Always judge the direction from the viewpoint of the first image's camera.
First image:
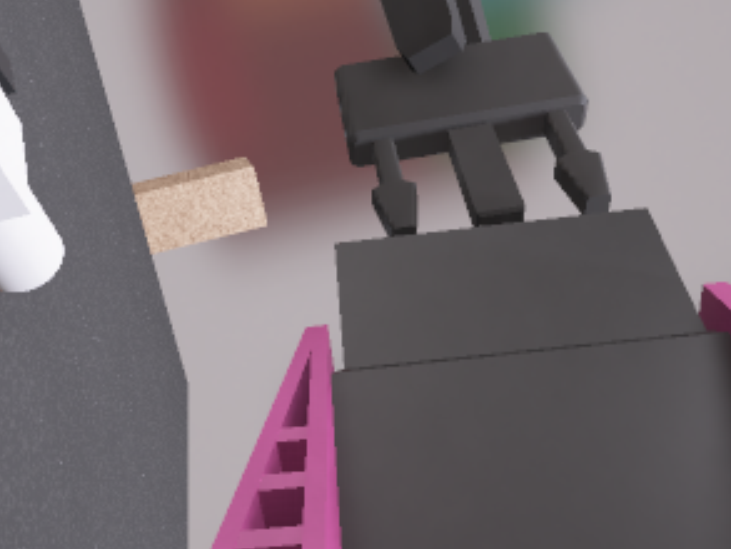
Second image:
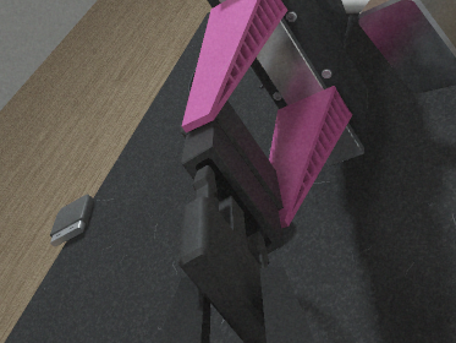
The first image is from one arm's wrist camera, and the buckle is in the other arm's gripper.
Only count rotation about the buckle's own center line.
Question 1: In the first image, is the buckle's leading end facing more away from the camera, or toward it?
toward
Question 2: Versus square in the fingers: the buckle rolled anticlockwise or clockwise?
clockwise
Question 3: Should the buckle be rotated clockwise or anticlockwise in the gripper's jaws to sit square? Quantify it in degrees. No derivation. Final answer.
anticlockwise, 26°
